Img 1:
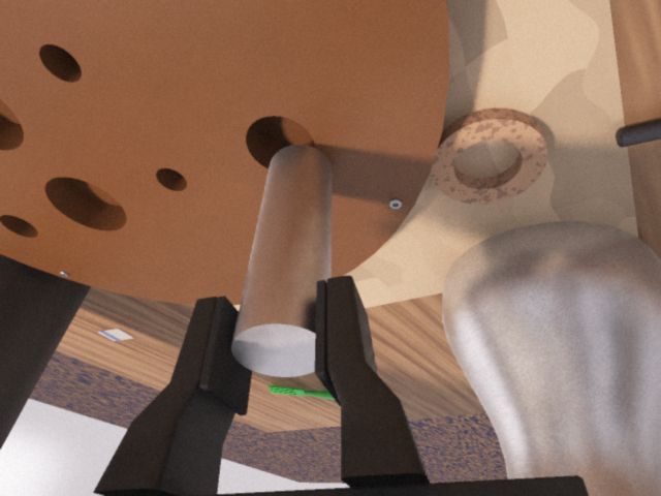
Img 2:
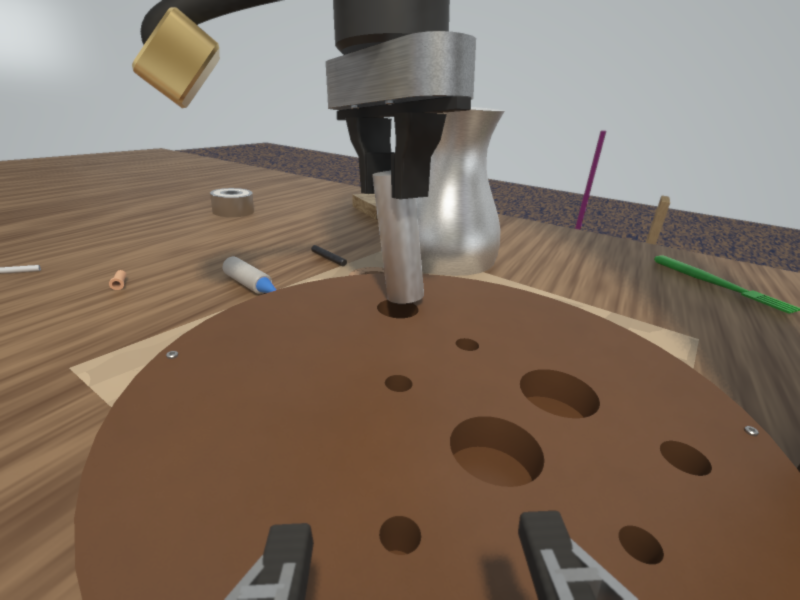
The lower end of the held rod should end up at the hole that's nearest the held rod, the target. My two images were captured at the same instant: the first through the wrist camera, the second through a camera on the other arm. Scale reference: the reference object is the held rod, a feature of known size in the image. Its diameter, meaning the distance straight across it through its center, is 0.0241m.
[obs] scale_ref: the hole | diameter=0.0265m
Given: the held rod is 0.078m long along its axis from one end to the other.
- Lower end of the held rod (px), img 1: [300, 172]
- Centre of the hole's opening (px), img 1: [280, 146]
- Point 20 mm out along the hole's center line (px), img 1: [268, 183]
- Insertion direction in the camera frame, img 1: [0.13, -0.79, 0.60]
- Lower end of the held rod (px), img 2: [405, 295]
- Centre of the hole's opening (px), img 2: [397, 308]
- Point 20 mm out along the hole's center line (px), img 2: [400, 279]
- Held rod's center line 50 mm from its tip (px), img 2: [397, 220]
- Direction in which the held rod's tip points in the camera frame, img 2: [0.10, 0.92, 0.38]
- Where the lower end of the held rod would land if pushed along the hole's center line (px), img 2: [405, 301]
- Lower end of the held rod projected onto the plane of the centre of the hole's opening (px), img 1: [302, 165]
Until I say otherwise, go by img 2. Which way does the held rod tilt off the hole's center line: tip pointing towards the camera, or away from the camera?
Towards
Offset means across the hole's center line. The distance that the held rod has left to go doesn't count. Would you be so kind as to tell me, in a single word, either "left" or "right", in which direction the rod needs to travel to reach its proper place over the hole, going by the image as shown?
left
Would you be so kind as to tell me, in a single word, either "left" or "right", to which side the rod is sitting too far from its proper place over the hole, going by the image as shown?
right
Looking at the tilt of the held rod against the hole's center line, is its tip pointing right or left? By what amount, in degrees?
Right, 10°
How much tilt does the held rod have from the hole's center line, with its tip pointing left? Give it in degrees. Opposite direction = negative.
-10
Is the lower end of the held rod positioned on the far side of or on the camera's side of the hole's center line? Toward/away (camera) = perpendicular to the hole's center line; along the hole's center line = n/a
Far side
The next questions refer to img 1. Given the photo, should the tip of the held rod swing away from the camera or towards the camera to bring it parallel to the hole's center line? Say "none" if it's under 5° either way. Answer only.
Towards
